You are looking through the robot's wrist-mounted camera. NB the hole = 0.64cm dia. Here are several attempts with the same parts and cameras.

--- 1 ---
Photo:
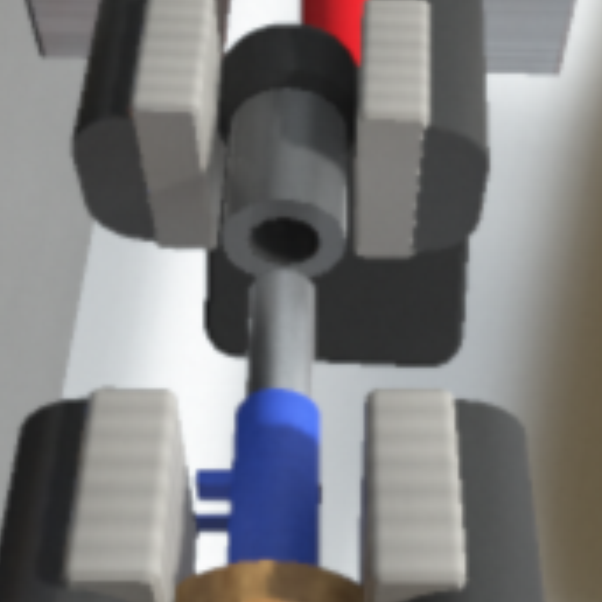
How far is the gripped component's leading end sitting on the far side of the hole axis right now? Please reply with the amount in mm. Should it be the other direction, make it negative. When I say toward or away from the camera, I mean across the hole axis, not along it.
0
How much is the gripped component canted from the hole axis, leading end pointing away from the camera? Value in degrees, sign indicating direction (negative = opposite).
0
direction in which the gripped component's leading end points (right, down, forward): [-0.01, -0.76, 0.65]

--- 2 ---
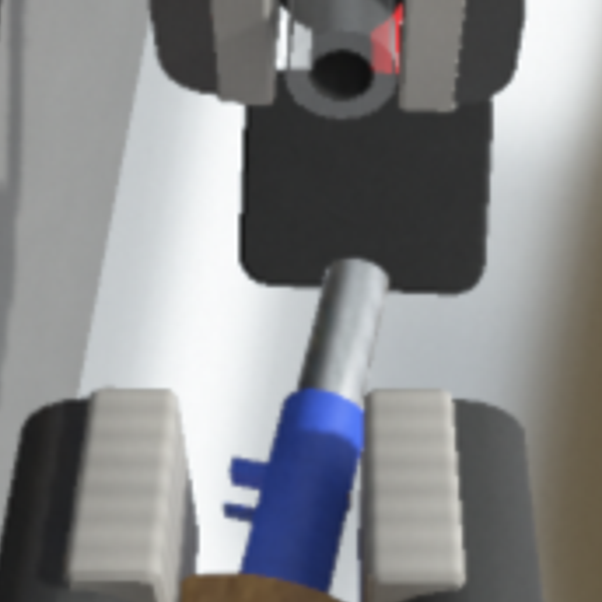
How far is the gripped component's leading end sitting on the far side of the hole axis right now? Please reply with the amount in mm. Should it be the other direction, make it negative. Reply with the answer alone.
1
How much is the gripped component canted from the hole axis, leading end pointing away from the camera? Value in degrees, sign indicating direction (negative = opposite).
-9
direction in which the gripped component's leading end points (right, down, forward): [0.20, -0.82, 0.53]

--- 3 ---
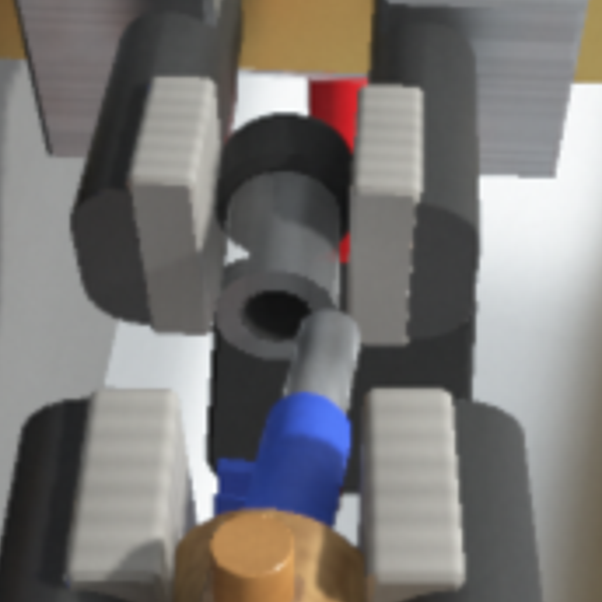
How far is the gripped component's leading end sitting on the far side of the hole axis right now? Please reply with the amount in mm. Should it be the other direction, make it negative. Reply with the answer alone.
0
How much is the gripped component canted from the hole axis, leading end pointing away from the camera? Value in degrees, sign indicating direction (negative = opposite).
7
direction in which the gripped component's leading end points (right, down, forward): [0.12, -0.55, 0.82]

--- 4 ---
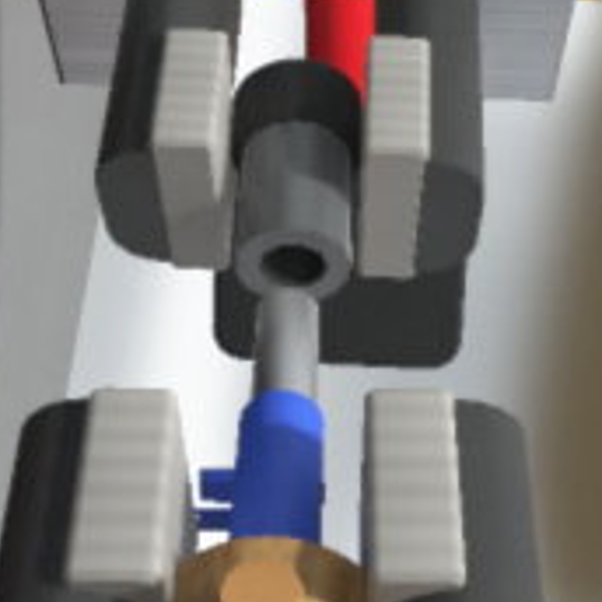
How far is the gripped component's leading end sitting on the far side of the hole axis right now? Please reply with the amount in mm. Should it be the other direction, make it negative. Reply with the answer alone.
-5
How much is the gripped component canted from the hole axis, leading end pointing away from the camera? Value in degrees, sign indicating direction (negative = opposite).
9
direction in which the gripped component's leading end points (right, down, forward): [0.01, -0.67, 0.75]

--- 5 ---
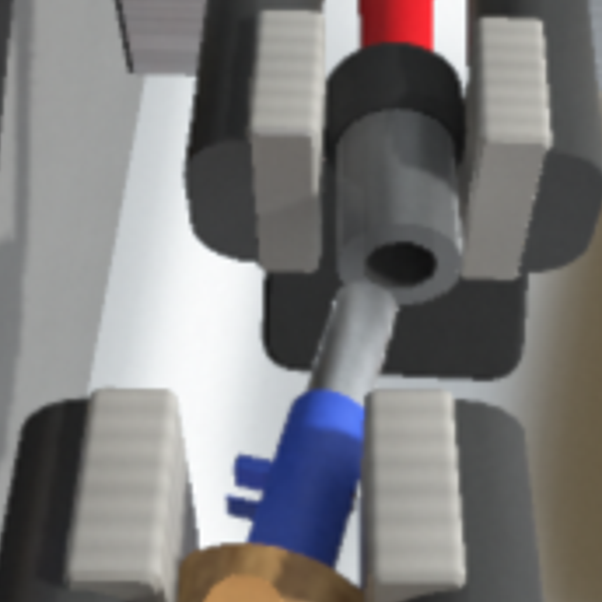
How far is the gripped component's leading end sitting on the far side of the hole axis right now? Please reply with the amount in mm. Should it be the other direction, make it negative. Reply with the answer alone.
1
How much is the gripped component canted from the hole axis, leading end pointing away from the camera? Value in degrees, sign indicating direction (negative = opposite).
4
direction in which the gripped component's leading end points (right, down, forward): [0.23, -0.70, 0.67]

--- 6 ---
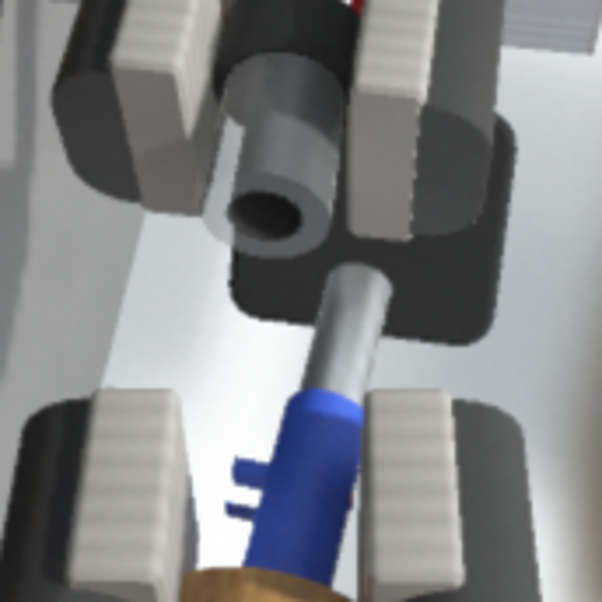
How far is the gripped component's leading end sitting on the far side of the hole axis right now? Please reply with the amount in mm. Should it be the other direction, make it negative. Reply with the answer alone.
4
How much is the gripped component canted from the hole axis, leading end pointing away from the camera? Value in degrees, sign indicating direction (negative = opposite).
-3
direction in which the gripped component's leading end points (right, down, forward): [0.21, -0.79, 0.57]

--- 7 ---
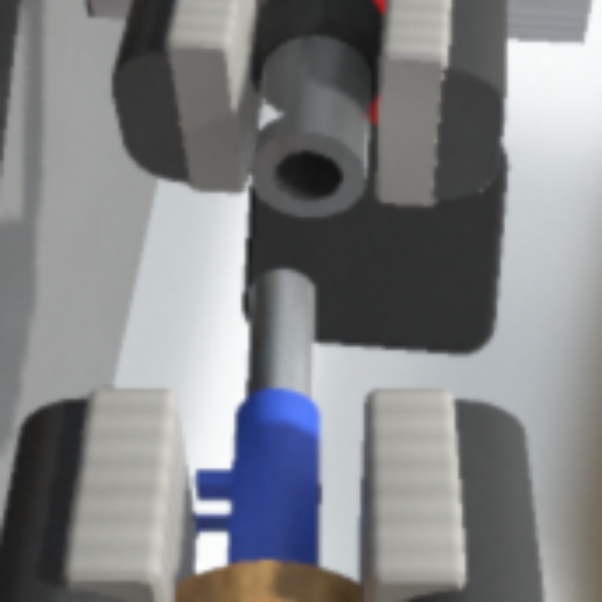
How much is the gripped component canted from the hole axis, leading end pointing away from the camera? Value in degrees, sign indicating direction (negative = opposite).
-2
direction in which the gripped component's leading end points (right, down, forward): [-0.01, -0.76, 0.65]
